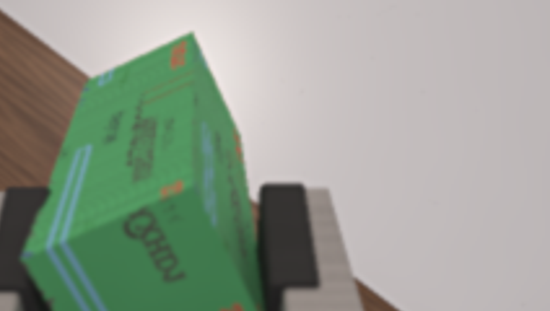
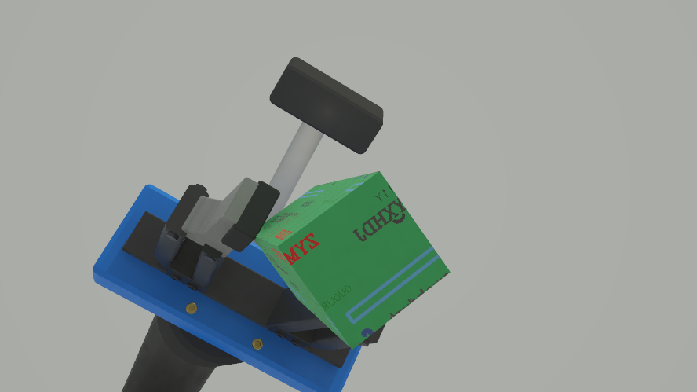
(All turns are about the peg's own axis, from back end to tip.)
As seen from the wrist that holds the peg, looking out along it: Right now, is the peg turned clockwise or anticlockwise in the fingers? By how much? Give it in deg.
anticlockwise, 24°
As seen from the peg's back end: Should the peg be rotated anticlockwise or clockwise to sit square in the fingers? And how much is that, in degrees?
clockwise, 24°
